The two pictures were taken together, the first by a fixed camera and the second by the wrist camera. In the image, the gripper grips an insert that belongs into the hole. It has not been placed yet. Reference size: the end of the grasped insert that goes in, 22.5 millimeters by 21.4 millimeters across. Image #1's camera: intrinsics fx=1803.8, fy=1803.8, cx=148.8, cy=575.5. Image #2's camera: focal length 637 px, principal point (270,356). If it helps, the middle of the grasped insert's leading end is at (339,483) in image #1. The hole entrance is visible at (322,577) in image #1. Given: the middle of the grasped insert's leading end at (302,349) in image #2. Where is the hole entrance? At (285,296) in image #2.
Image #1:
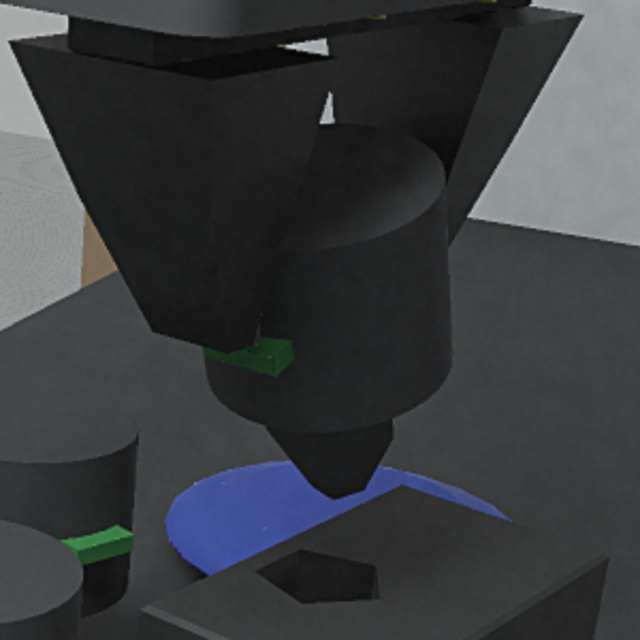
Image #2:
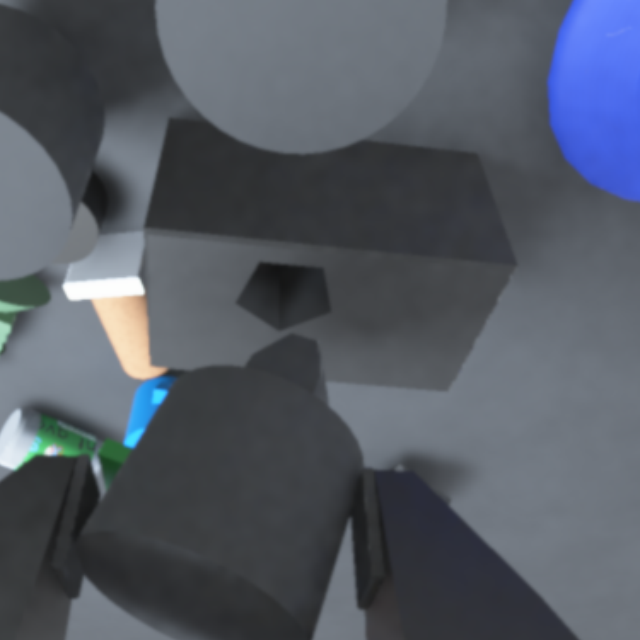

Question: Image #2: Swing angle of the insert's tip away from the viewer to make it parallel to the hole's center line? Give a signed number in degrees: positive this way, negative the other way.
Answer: -3
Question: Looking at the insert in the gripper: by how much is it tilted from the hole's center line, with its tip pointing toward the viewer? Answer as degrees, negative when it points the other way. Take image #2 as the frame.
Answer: -3
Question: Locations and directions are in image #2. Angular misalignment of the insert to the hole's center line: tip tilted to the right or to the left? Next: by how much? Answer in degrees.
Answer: 19 deg right
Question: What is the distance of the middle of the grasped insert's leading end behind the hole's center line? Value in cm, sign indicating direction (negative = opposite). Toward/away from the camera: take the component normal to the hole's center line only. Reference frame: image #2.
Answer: -0.03
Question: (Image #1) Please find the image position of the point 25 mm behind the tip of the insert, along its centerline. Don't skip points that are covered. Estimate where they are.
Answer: (328,365)
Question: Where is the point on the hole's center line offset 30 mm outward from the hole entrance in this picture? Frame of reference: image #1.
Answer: (341,420)
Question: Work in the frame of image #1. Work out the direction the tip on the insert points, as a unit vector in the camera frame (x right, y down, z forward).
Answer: [0.14, 0.76, 0.64]
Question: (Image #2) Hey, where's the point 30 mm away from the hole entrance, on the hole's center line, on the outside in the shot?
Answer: (285,398)
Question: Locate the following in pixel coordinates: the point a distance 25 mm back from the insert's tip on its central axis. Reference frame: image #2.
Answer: (262,438)
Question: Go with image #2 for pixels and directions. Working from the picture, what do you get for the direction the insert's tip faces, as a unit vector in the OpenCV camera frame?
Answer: [0.34, -0.69, 0.64]
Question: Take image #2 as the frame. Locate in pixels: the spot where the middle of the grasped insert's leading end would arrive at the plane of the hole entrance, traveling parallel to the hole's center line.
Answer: (301,295)
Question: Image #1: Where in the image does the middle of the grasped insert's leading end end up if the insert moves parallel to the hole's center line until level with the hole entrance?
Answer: (329,570)
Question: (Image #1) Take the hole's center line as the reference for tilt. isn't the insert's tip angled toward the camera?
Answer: no
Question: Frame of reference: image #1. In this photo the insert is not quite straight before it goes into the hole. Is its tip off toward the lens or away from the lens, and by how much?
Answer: Away from the lens, 16°
